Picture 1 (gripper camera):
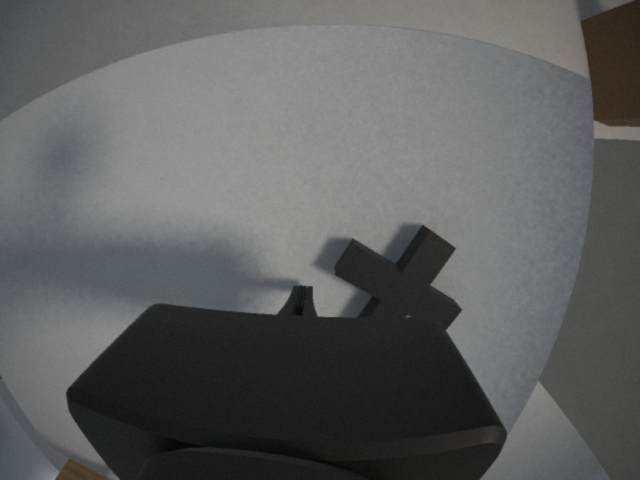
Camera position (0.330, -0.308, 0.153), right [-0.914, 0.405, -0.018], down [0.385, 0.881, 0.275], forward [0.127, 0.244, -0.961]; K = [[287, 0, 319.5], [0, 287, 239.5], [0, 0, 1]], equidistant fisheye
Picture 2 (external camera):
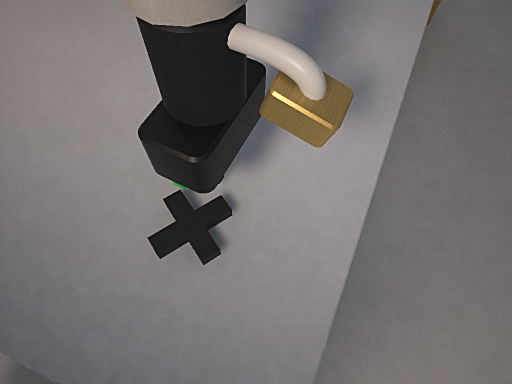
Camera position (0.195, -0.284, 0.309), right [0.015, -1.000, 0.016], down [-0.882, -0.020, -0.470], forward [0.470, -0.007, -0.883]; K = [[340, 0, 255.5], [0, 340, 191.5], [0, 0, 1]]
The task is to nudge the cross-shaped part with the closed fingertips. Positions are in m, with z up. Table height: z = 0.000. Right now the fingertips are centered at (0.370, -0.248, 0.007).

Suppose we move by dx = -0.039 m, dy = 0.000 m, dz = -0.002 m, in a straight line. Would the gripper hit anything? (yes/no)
yes

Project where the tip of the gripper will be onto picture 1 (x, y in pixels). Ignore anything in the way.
(367, 263)

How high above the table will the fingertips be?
0.005 m
